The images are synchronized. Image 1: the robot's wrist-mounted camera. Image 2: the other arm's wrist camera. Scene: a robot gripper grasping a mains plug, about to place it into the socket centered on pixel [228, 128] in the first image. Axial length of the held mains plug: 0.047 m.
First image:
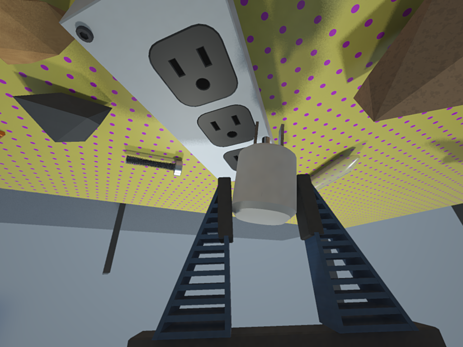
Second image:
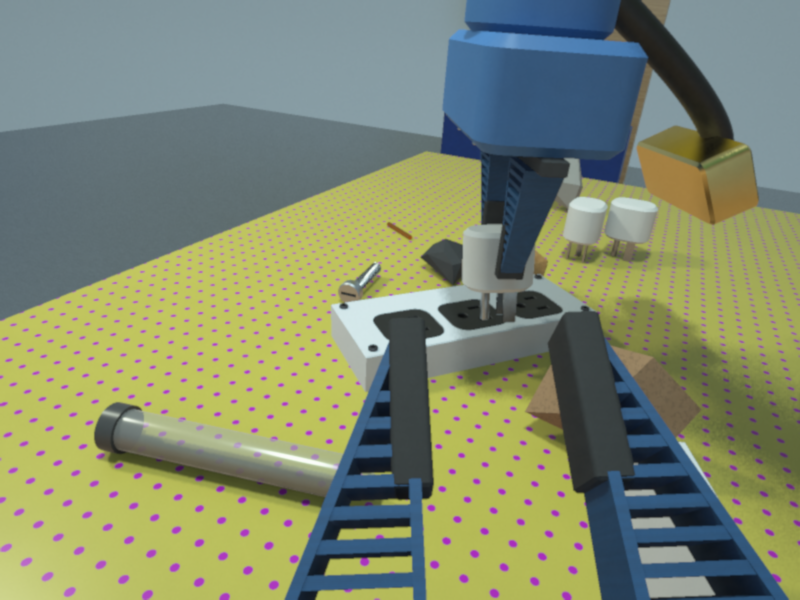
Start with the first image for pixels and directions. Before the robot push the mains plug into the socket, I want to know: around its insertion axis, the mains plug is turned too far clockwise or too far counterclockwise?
Too far clockwise

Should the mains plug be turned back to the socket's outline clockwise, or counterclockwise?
counterclockwise

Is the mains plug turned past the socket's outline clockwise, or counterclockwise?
clockwise

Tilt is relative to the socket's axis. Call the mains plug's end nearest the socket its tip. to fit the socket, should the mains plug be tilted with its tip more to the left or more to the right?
left

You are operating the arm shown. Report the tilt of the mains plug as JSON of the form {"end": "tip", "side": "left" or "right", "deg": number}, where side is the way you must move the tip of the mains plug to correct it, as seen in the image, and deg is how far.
{"end": "tip", "side": "left", "deg": 10.5}

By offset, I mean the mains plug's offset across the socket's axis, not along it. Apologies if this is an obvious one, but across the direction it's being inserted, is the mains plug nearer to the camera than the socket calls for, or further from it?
nearer

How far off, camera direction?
5 mm too close to the camera.

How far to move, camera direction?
5 mm away from the camera.

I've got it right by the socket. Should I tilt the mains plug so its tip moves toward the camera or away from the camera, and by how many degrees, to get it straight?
Tip away from the camera, 2.0°

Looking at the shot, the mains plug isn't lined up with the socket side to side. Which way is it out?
Right

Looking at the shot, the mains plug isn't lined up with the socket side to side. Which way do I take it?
Left
